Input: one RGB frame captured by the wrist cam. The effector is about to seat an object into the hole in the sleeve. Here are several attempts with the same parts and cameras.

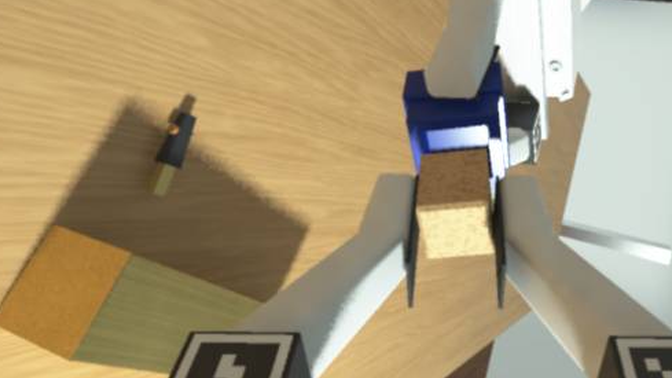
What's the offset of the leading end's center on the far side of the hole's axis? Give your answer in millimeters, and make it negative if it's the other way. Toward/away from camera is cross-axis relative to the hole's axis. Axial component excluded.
0
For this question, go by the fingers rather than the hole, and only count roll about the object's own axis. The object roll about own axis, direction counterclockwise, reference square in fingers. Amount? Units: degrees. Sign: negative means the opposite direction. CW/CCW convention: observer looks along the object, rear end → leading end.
8
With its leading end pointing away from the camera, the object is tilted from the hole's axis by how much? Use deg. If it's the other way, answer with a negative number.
0
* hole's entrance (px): (458, 155)

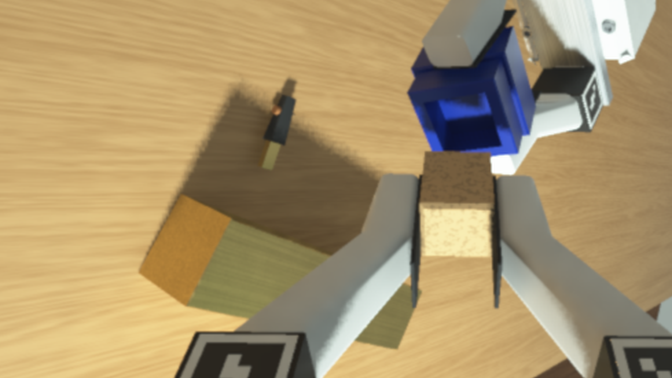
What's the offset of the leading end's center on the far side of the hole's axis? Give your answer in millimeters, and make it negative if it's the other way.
5
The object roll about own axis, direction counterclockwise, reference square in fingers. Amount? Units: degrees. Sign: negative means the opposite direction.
0
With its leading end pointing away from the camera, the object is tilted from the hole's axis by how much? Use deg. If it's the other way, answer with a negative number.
7
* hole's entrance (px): (463, 124)

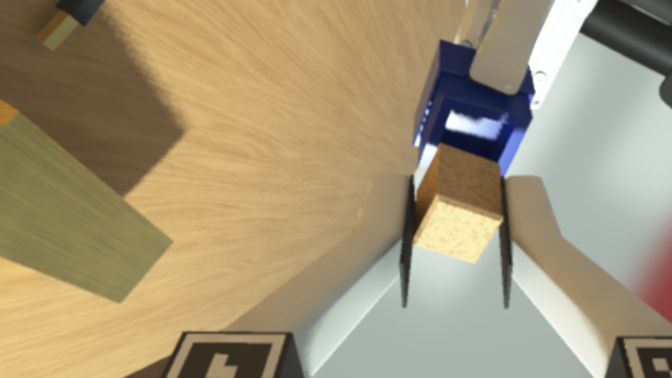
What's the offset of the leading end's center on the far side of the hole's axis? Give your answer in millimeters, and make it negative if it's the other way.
2
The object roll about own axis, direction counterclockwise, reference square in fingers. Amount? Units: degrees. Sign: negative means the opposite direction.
-22
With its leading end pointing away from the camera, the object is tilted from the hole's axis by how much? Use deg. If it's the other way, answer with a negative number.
4
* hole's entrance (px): (473, 143)

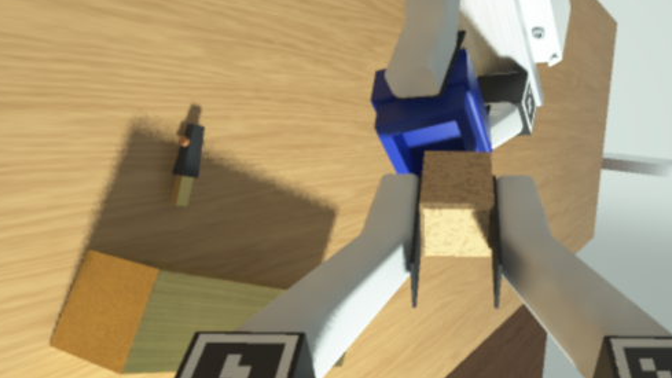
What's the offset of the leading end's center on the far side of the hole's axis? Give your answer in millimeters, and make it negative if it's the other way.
-1
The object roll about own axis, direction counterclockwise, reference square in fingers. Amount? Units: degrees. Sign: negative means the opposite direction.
0
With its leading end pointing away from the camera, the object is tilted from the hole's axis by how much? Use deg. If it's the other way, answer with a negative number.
5
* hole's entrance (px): (433, 152)

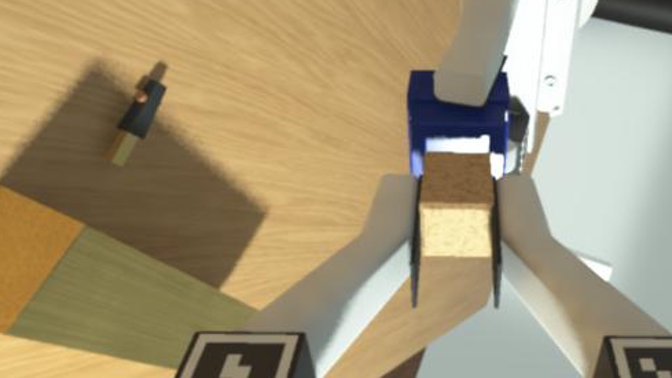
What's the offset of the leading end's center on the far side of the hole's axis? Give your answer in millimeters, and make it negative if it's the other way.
0
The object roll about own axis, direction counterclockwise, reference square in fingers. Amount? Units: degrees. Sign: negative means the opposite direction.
0
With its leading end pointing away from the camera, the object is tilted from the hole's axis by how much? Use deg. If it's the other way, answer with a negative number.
0
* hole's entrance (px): (457, 163)

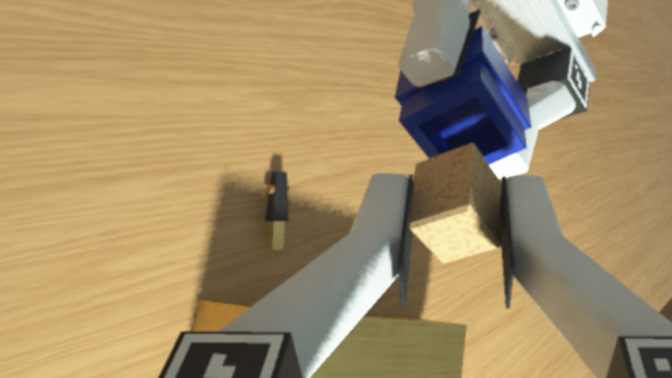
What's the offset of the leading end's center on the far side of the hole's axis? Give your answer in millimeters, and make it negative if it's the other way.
5
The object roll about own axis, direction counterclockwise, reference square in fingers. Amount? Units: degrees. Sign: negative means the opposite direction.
30
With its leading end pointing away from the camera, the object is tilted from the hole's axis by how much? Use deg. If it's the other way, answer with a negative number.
-6
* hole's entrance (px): (463, 135)

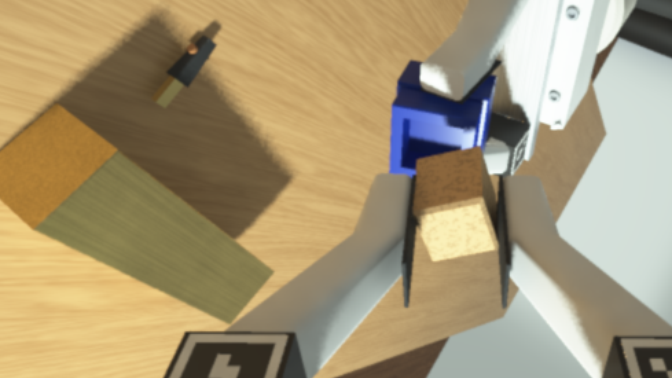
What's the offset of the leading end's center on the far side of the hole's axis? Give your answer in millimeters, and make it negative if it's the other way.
-7
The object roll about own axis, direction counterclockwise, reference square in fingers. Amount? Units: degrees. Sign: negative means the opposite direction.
16
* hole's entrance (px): (431, 149)

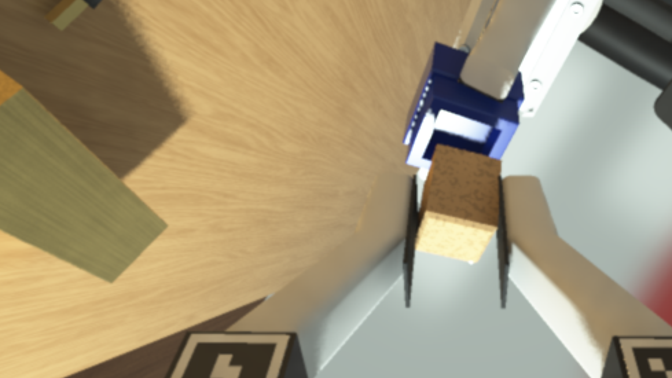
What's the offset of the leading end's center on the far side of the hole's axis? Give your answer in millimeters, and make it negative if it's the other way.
-2
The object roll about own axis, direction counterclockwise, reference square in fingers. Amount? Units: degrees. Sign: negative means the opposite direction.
-14
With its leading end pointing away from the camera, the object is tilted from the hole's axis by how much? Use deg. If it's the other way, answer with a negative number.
-10
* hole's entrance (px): (460, 144)
